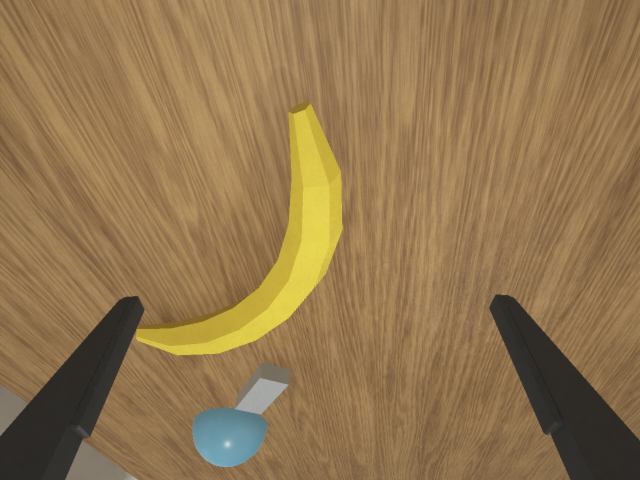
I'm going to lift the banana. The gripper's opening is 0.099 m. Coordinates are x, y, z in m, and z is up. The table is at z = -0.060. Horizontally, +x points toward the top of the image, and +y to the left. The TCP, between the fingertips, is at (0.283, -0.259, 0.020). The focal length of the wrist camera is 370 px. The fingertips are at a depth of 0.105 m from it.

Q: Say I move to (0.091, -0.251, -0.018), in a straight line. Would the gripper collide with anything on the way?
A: No.

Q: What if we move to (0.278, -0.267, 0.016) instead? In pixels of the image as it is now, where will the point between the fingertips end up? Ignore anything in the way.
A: (343, 299)

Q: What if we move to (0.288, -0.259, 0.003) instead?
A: (317, 247)
